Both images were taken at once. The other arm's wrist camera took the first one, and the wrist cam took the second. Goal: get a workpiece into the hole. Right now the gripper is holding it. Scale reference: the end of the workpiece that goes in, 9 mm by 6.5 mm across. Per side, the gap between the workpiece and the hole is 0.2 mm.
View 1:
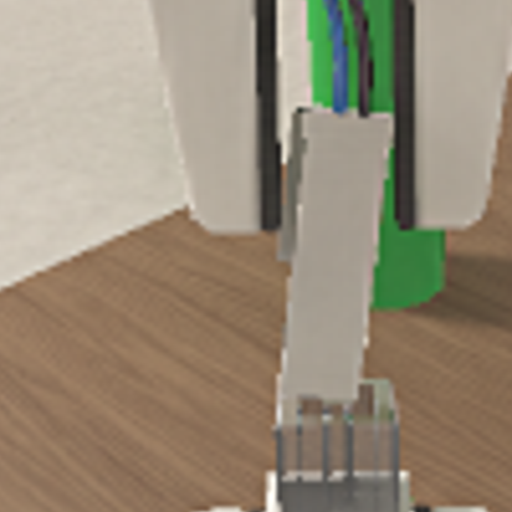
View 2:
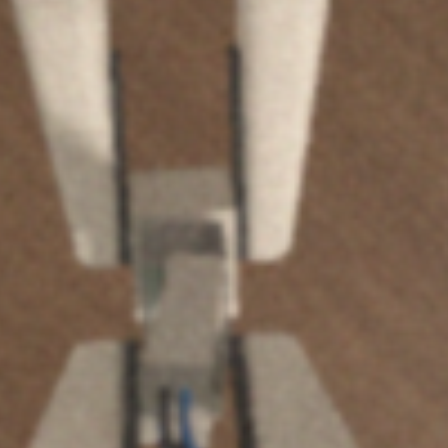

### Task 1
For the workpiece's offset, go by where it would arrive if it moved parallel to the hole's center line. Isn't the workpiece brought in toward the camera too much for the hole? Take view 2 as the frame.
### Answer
Yes

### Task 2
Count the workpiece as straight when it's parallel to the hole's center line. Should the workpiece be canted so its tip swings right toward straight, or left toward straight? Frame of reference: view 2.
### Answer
Left

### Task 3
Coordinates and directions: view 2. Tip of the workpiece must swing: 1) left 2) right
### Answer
1

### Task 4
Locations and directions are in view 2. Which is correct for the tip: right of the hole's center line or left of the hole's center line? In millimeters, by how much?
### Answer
1.4 mm right

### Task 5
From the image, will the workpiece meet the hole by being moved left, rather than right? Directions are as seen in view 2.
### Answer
Yes
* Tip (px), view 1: x=321, y=385
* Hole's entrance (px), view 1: x=336, y=400
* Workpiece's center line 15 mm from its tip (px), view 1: x=341, y=211
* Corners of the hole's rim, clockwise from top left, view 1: x=299, y=385, x=373, y=383, x=377, y=416, x=297, y=418
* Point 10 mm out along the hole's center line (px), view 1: x=334, y=291
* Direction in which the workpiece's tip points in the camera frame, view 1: [-0.11, 0.94, 0.32]
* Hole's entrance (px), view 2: x=186, y=308
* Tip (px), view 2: x=196, y=286
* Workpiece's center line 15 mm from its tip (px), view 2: x=183, y=359
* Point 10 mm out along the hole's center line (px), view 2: x=189, y=354
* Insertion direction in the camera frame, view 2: [-0.02, -0.49, 0.87]
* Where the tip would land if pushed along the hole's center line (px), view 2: x=195, y=273
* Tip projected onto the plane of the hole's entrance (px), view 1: x=321, y=418
